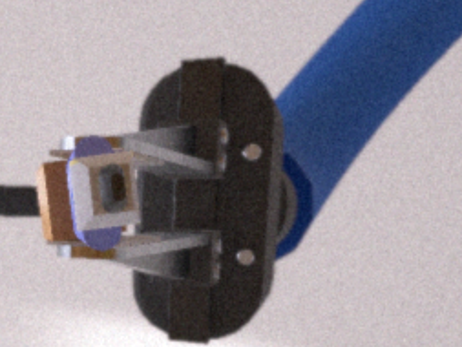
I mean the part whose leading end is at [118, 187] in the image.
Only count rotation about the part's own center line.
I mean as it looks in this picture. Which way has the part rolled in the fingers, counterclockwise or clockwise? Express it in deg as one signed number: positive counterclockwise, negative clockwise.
8.4
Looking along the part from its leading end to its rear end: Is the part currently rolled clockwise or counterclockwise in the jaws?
counterclockwise
